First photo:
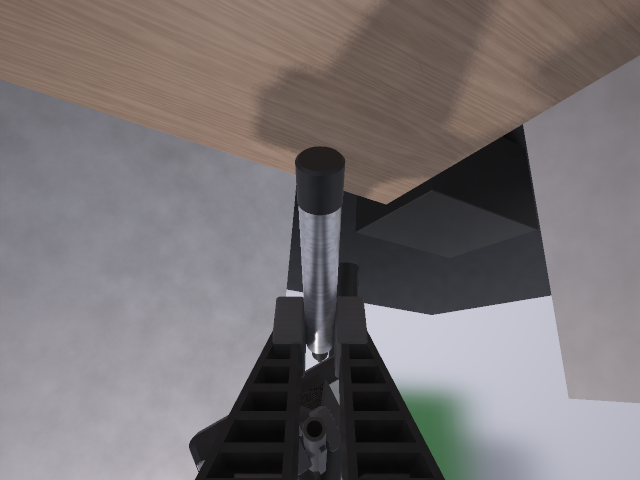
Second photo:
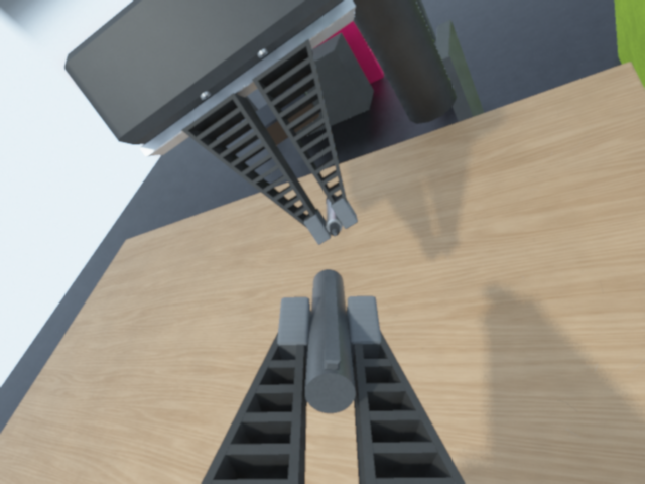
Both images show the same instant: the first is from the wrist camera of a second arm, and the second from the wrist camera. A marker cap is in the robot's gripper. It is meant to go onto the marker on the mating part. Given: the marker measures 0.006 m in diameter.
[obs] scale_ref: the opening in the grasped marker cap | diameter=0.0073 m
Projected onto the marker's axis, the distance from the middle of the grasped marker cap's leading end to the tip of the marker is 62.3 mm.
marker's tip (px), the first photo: (319, 360)
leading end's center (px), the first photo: (314, 428)
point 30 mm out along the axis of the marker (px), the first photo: (319, 393)
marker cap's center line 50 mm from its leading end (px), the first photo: (315, 457)
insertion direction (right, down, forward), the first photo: [0.00, -0.69, -0.72]
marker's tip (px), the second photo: (334, 234)
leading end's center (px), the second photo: (328, 282)
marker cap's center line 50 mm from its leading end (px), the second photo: (329, 373)
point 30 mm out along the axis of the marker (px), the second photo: (336, 255)
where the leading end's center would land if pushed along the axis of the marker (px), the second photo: (327, 231)
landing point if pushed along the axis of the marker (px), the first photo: (312, 369)
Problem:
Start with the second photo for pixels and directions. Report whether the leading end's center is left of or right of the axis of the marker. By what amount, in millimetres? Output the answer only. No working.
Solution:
left, 3.9 mm
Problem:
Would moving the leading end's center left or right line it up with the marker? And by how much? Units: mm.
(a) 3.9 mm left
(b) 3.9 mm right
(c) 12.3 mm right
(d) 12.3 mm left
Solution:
b
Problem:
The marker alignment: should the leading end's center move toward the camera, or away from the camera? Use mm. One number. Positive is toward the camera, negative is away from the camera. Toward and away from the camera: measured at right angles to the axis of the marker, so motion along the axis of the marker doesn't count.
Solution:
-1.8
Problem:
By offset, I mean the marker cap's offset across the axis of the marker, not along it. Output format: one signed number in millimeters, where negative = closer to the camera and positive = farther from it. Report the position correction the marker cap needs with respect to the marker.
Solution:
1.8
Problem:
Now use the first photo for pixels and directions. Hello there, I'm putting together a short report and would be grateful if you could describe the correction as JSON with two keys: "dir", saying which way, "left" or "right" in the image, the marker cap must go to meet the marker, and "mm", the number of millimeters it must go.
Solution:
{"dir": "right", "mm": 2.6}
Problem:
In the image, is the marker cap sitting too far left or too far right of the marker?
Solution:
Left
